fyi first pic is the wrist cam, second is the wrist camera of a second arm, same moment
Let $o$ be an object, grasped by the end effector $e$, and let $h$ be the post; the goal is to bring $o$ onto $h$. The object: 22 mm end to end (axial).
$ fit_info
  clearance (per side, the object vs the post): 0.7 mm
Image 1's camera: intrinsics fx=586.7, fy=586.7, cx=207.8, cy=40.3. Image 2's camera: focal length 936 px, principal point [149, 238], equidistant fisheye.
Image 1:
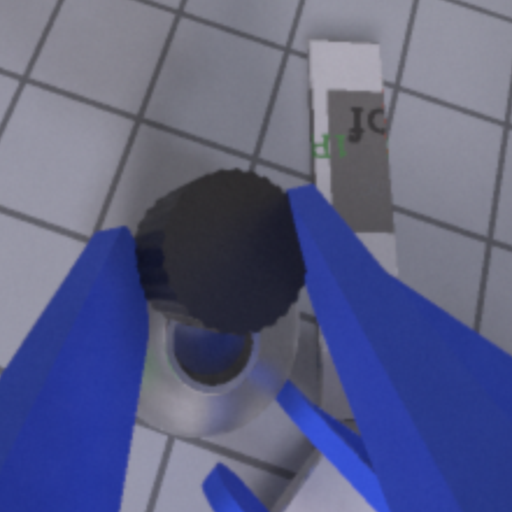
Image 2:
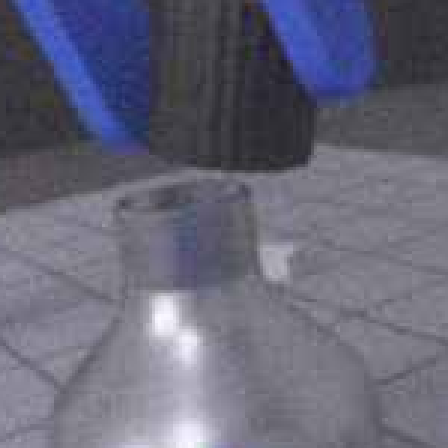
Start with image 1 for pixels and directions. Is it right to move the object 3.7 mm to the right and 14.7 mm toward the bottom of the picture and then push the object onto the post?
Not yet. Swing the object's rear end 13° to the left and 3° toward the bottom of the picture, pivoting on its leading end. Then make that move, and push it straight on.
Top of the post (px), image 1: [213, 339]
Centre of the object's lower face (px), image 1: [194, 253]
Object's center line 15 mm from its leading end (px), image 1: [222, 249]
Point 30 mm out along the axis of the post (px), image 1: [235, 373]
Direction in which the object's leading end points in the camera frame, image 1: [-0.32, 0.36, 0.88]
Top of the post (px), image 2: [181, 195]
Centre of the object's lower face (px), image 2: [228, 148]
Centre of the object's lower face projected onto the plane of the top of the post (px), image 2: [230, 169]
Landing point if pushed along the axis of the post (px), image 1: [193, 253]
